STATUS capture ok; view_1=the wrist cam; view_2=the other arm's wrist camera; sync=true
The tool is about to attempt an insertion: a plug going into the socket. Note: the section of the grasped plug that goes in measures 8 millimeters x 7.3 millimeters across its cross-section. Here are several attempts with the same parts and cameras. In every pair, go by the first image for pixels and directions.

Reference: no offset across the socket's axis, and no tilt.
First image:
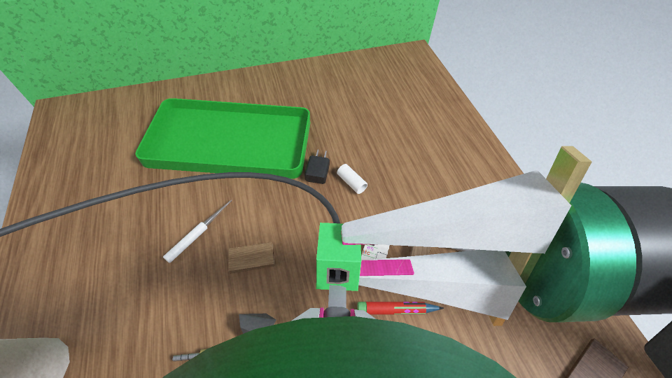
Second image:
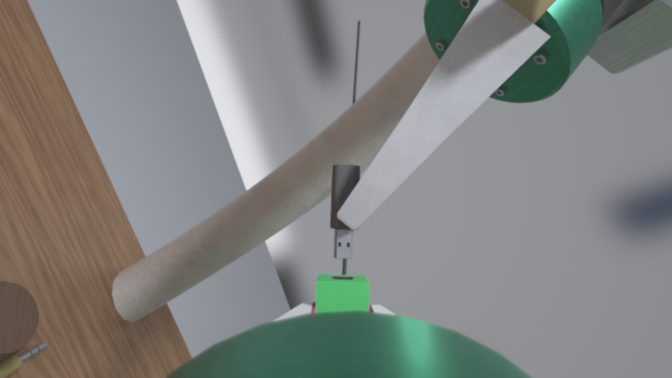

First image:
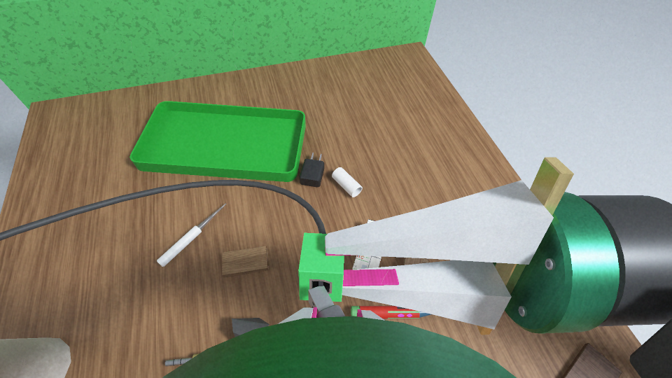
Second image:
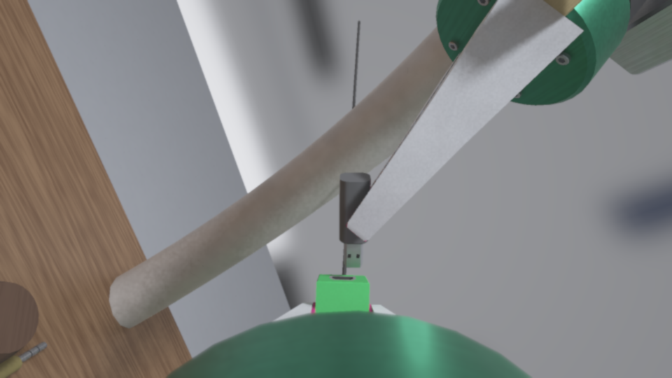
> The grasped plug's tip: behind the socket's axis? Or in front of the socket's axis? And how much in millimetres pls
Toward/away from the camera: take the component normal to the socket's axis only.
4 mm in front
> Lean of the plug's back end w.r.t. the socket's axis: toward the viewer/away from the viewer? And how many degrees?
0 degrees
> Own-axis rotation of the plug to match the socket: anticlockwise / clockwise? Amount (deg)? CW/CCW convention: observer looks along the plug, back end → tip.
0 degrees
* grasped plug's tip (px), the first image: (315, 292)
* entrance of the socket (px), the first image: (320, 287)
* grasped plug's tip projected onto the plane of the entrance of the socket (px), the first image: (316, 281)
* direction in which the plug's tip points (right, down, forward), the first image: [-0.44, -0.57, 0.70]

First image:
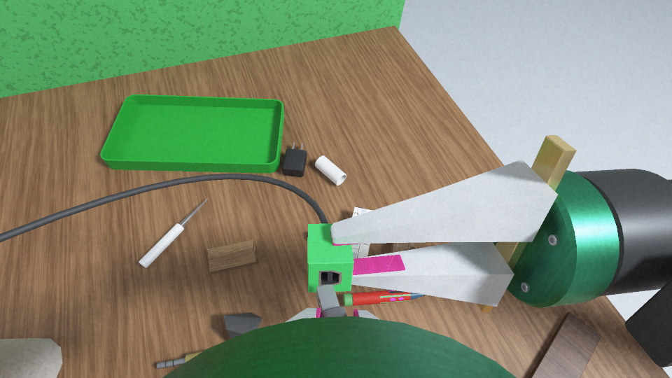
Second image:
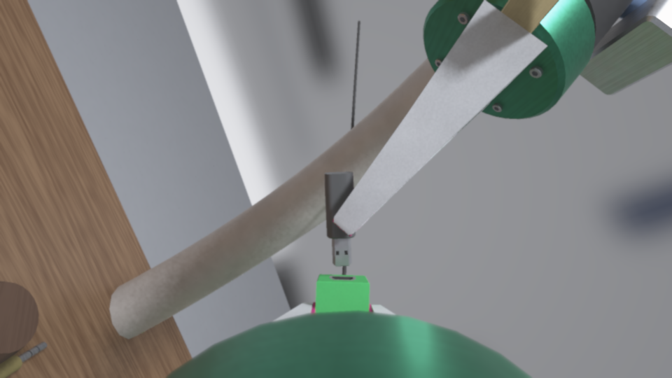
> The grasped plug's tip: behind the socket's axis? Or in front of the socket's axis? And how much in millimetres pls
0 mm
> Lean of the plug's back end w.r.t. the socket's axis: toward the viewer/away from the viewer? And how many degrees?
5 degrees away
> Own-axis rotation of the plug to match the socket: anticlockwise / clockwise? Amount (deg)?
0 degrees
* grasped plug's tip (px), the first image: (324, 289)
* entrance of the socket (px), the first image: (330, 278)
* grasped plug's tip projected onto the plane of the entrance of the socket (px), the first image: (323, 278)
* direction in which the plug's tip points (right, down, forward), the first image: [-0.28, -0.65, 0.70]
